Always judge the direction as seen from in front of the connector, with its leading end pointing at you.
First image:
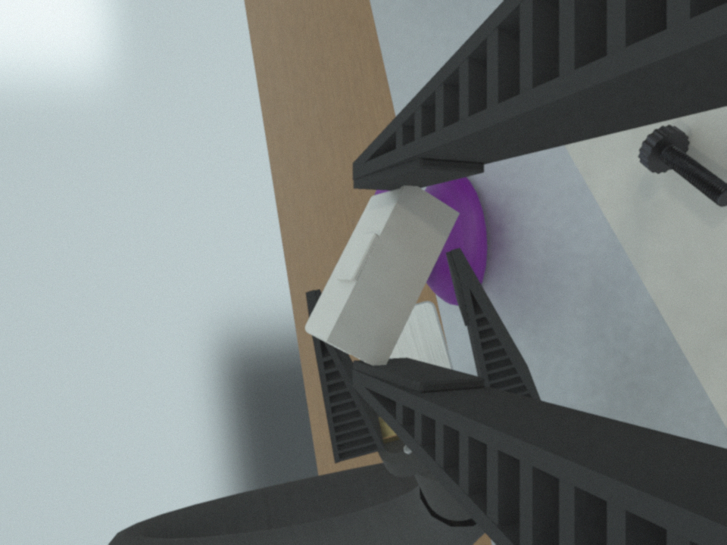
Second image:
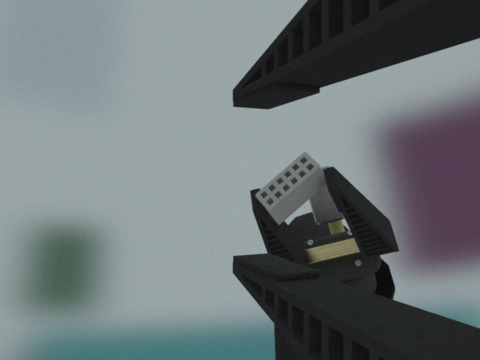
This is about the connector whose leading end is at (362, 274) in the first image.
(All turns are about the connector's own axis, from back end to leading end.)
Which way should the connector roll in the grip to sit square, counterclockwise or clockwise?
clockwise
